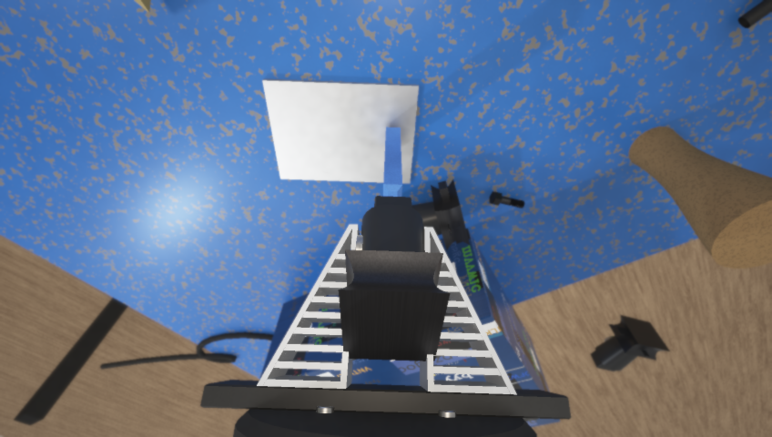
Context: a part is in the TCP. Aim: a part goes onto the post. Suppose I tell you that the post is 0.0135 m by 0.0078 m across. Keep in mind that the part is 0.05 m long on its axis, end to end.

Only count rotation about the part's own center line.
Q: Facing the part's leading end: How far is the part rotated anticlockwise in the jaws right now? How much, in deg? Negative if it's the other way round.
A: 0.0
